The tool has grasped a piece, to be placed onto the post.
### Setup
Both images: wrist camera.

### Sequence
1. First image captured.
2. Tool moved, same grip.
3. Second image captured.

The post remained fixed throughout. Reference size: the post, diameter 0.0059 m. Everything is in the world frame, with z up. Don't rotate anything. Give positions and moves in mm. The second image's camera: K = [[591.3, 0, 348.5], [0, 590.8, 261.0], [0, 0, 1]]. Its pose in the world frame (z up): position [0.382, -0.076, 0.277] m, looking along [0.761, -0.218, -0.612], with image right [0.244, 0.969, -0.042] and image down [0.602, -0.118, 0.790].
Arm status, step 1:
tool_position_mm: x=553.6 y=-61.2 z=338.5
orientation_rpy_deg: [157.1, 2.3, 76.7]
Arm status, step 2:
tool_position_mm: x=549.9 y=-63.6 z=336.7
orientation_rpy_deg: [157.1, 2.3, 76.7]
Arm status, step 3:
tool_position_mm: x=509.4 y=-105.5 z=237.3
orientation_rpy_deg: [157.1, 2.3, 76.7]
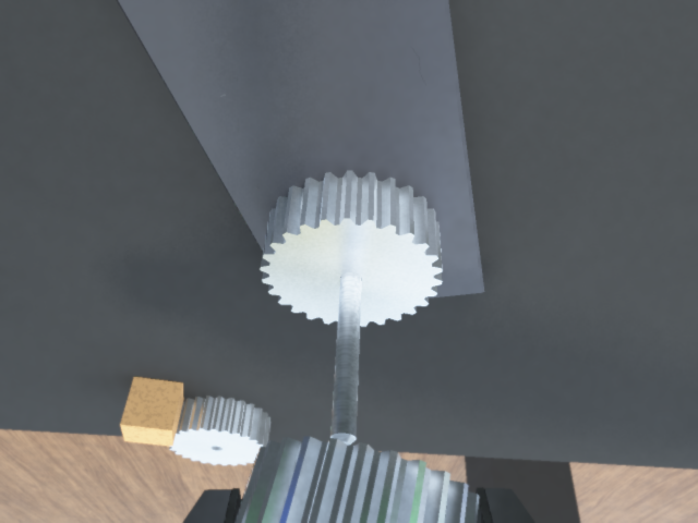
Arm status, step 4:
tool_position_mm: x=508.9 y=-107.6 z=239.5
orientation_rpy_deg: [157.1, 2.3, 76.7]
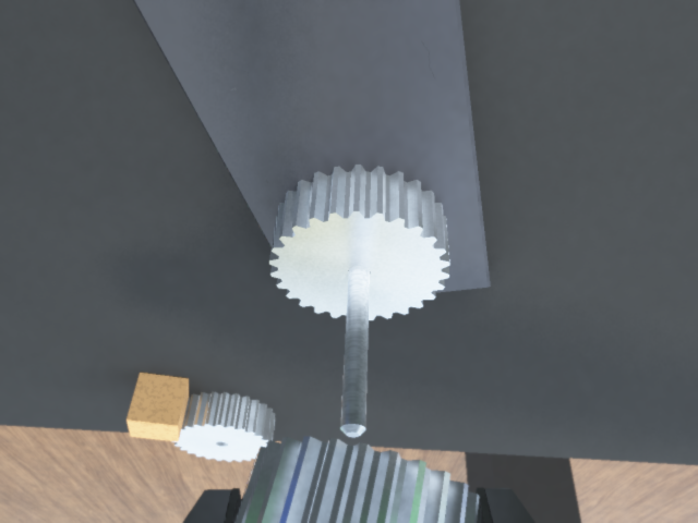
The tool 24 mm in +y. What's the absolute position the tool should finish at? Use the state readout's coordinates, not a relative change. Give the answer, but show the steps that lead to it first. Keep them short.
Now at x=508.9 y=-107.6 z=239.5
Move by x=0.0 y=24.0 z=0.0
x: 508.9 + 0.0 = 508.9
y: -107.6 + 24.0 = -83.6
z: 239.5 + 0.0 = 239.5
So: x=508.9 y=-83.6 z=239.5
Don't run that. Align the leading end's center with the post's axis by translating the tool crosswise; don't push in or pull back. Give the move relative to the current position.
x=-1.3 y=-3.2 z=0.0
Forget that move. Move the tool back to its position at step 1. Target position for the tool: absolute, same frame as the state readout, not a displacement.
x=553.6 y=-61.2 z=338.5
